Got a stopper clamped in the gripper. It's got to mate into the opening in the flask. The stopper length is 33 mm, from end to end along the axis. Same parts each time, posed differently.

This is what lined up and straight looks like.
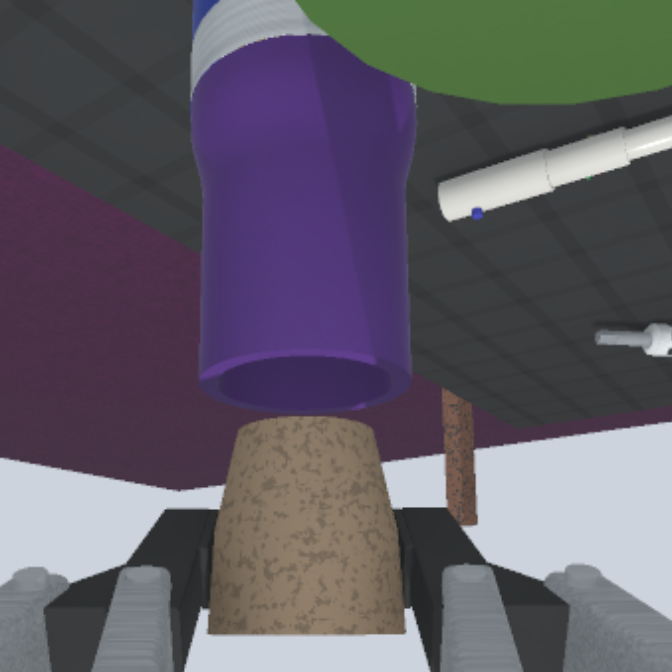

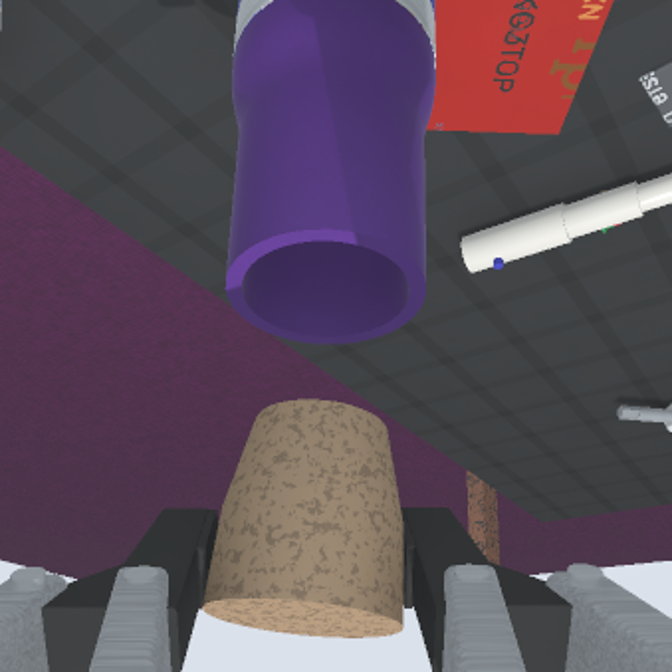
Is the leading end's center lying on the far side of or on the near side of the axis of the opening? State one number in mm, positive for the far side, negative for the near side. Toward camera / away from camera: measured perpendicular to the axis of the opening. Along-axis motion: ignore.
3
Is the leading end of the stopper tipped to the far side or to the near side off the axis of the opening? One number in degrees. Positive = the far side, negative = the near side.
0
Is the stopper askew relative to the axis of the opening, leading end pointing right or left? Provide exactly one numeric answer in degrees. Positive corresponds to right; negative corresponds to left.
3
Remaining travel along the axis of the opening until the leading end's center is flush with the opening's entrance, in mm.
25 mm
